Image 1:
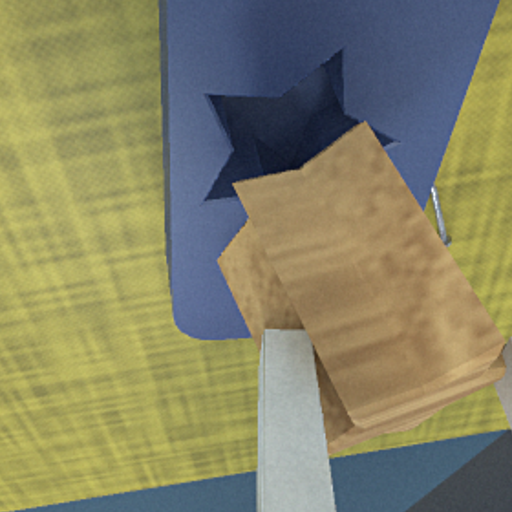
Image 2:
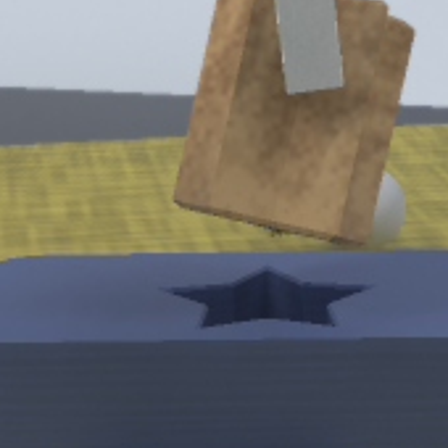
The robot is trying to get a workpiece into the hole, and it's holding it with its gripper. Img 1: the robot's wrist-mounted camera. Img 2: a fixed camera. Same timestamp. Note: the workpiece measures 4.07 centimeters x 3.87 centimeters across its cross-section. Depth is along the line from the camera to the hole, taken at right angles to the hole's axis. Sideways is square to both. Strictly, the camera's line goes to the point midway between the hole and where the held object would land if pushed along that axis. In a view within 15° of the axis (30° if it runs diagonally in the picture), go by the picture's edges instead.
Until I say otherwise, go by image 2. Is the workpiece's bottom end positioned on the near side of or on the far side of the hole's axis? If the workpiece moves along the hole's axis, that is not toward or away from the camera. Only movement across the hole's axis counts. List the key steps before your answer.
Image 2: leading end at (269, 227), hole at (267, 298)
Image 1: leading end at (302, 197), hole at (292, 148)
Let g be the gap along the axis, d the offset away from image 2's camera, and s the offset to the right in image 2
s ≈ 0.6 mm
In image 2 it looks 14.1 mm out along the axis: 0.95 g + 0.3 d = 14.1
In image 1 it looks -1.2 mm across the axis (right is positive): 0.93 d - 0.37 s = -1.2
Solving: g = 15.2 mm, d = -1.1 mm
=> Near side
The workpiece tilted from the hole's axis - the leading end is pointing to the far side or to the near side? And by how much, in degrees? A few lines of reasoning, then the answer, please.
If it were straight, the workpiece would be seen about 75° from end-on
It's seen about 91° from end-on
Its tail end leans 91 - 75 = 16° to the far side, so its leading end points to the near side
=> Near side, 16°
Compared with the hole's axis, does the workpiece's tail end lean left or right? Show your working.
Leading end at (269, 227)
20 mm back along its center line: (291, 129)
If it were straight, that would be at (267, 128)
The difference has a component of 23.5 px right
At about 5.06 px/mm, that's 23.5 / 5.06 = 4.6 mm
Its tail end leans asin(4.6 / 20) = 13° that way, so its leading end points left
=> Right
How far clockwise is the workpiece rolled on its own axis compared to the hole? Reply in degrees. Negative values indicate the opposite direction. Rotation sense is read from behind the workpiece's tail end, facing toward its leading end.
0
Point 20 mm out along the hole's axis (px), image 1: (313, 211)
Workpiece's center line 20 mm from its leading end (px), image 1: (348, 281)
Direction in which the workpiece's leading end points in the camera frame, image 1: [-0.36, -0.85, 0.39]
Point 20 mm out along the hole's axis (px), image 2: (266, 202)
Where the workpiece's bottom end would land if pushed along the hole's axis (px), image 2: (270, 299)
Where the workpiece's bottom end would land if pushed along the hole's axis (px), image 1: (287, 151)
